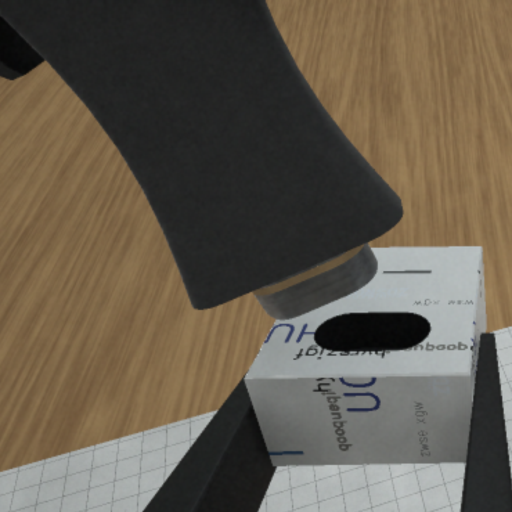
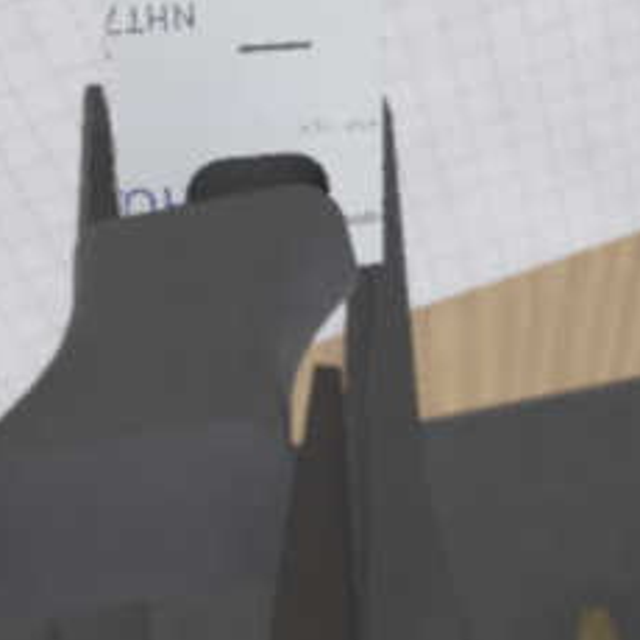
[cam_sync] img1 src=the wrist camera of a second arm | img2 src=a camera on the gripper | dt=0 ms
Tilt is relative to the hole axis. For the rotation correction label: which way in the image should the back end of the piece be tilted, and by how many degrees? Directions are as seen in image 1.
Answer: Right, 18°

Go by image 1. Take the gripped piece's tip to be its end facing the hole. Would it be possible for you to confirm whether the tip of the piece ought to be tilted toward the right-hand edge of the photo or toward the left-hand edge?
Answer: It ought to be tilted toward the left-hand edge.

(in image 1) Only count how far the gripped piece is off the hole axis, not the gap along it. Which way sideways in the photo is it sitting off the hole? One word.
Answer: left

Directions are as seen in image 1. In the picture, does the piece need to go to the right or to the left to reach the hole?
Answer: It needs to go to the right.

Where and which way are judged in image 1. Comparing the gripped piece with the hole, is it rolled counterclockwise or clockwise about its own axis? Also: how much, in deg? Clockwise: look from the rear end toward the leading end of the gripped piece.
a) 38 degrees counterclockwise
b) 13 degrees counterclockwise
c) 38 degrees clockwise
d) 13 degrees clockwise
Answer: b

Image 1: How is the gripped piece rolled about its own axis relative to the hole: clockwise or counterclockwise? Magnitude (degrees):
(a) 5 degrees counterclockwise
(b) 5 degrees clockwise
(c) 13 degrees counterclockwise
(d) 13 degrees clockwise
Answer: c

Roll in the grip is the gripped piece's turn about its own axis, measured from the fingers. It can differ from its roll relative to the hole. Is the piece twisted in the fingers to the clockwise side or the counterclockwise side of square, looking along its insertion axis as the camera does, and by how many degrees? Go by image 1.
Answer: the counterclockwise side, 13 degrees

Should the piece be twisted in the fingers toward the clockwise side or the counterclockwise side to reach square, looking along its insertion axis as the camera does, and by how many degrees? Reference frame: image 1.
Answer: the clockwise side, 13 degrees
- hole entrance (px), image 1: (372, 330)
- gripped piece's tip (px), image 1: (325, 290)
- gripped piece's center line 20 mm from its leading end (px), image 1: (236, 147)
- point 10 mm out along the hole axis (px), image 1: (361, 267)
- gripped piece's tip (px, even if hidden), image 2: (226, 238)
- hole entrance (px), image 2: (258, 195)
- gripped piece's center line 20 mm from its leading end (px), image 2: (189, 332)
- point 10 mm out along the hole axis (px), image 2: (276, 231)
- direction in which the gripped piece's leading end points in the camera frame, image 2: [0.02, -0.48, 0.88]
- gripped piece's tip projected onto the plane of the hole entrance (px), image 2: (214, 211)
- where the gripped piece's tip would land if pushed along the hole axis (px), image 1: (335, 336)
